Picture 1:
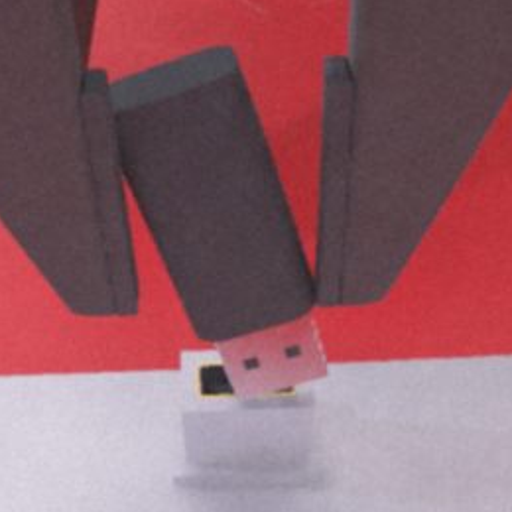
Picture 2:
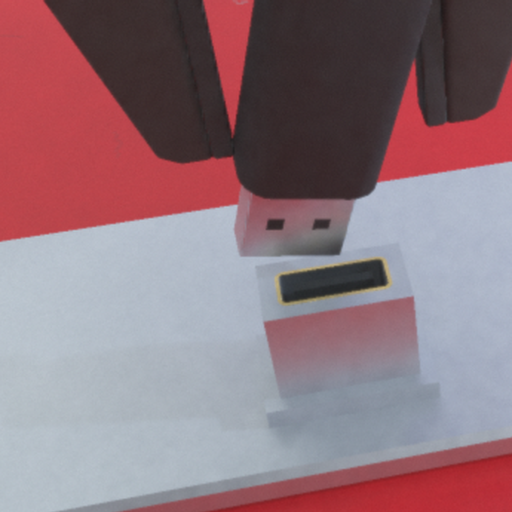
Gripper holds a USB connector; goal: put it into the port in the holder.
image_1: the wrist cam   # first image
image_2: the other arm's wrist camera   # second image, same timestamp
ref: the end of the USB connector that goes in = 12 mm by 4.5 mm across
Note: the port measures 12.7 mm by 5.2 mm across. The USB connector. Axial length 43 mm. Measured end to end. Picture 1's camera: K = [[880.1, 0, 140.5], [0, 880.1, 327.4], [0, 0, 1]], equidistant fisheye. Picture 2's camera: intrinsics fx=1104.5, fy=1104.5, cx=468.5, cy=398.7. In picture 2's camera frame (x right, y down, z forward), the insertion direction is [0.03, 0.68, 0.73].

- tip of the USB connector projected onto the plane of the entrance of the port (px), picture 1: x=281, y=397

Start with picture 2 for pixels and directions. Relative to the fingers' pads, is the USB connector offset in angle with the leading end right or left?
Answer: left
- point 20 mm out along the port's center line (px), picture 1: x=244, y=275

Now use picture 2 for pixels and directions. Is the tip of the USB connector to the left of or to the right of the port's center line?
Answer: left

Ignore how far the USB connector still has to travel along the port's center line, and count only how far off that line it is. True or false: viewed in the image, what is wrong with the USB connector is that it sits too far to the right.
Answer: False
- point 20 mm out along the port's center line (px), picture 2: x=310, y=137
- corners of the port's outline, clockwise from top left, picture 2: x=277, y=275, x=382, y=258, x=389, y=285, x=282, y=304
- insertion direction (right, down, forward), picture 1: [0.10, 0.65, 0.76]

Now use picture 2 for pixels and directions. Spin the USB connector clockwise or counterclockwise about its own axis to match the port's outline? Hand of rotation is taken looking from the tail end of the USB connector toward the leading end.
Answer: clockwise

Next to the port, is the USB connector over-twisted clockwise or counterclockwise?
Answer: counterclockwise

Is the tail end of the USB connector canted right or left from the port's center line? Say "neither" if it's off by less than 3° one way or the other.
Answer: right

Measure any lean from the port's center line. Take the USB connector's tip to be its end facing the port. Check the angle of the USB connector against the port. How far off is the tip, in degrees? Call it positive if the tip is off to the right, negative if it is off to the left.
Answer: -16°
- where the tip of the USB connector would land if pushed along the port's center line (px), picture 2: x=292, y=269
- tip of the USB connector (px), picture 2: x=287, y=243
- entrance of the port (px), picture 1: x=246, y=378
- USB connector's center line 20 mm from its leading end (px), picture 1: x=235, y=255
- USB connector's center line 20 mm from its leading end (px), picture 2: x=316, y=113

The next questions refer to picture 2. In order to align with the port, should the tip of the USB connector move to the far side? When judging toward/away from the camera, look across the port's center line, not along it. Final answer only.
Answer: no

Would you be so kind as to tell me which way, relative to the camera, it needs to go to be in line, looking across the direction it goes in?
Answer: Toward the camera
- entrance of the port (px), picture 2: x=333, y=280

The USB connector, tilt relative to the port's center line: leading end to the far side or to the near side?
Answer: far side
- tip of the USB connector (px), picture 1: x=282, y=378
